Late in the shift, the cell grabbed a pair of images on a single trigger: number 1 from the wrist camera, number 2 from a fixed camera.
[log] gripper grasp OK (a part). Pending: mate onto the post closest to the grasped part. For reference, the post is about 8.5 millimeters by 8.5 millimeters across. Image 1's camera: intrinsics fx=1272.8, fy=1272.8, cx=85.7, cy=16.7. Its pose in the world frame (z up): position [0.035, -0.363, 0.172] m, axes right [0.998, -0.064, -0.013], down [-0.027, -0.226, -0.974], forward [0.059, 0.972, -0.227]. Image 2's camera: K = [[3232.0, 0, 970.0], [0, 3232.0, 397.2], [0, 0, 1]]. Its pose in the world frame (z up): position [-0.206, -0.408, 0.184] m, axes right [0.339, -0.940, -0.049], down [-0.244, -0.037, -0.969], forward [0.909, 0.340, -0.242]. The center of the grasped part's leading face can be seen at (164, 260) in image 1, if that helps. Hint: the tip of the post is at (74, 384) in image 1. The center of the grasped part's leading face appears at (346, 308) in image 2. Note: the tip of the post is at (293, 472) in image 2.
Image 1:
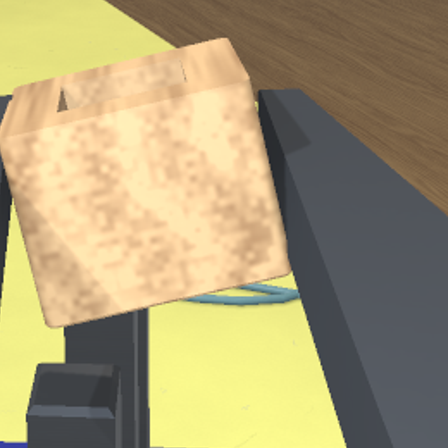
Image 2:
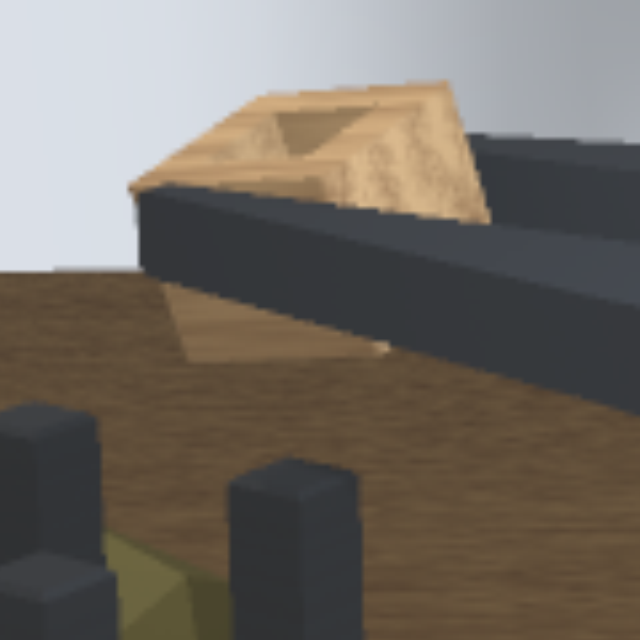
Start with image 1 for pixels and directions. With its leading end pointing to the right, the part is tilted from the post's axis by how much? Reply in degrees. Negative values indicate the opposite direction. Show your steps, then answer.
Leading end at (164, 260)
10 mm back along its center line: (140, 160)
If it were straight, that would be at (164, 164)
The difference has a component of 23.7 px to the left
At about 10.78 px/mm, that's 23.7 / 10.78 = 2.2 mm
Its tail end leans asin(2.2 / 10) = 13° that way, so its leading end points to the right
Final answer: 13
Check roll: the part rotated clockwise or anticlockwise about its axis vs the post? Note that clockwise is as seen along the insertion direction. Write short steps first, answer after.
Across its leading end, its midline runs from (51, 286) to (278, 234)
Matched to the post, that would run from (52, 282) to (279, 238)
So it's rolled about 5° anticlockwise
Final answer: anticlockwise
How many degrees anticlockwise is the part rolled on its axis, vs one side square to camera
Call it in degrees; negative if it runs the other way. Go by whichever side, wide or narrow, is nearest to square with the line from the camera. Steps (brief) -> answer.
Across its leading end, its midline runs from (51, 286) to (278, 234)
Square to the camera, that would run from (51, 288) to (278, 233)
So it's rolled about 2° clockwise
Final answer: -2
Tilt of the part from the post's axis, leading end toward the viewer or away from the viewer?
toward
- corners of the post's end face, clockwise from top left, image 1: (42, 362), (113, 364), (108, 407), (33, 405)
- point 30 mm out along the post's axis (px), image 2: (283, 152)
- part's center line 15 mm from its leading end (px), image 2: (299, 159)
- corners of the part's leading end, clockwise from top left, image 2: (183, 364), (314, 262), (505, 253), (382, 357)
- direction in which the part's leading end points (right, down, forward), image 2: [0.21, 0.89, 0.40]
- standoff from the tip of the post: 13.6 mm
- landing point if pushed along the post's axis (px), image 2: (350, 447)
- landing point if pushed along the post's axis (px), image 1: (164, 383)
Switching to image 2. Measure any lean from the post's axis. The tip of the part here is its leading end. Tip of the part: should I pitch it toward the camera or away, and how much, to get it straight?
Toward, 5°
